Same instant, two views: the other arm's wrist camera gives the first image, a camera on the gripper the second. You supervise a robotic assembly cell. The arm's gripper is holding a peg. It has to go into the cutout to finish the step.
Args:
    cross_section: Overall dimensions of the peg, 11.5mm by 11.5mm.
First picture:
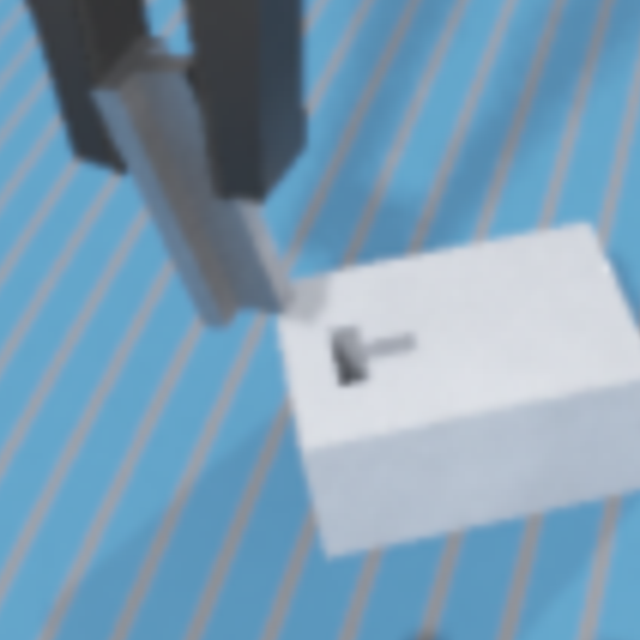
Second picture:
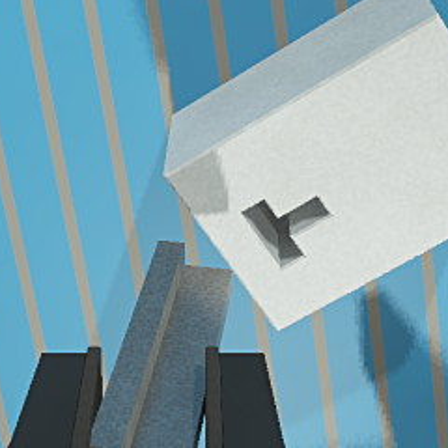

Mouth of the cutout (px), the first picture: (373, 347)
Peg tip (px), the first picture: (256, 302)
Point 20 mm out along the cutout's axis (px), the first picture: (357, 241)
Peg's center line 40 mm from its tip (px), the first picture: (157, 74)
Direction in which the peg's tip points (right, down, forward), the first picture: [0.20, 0.68, 0.71]
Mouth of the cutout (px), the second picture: (292, 224)
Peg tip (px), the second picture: (195, 275)
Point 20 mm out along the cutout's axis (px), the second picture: (299, 293)
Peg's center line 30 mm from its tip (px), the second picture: (156, 416)
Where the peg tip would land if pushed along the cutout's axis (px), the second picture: (197, 246)
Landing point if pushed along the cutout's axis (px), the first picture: (266, 345)

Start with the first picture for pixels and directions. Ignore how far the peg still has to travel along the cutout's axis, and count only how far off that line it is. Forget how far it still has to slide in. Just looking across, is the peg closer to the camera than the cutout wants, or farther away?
farther away

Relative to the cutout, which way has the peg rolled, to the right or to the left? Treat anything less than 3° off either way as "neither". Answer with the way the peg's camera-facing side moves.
Left

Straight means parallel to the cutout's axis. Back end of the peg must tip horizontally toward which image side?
Right

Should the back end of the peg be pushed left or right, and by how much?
Right, 9°

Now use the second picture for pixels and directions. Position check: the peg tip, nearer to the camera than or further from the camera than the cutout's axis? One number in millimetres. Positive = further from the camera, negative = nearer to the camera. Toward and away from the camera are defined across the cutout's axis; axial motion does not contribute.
4.0

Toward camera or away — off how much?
4.0 mm away from the camera.
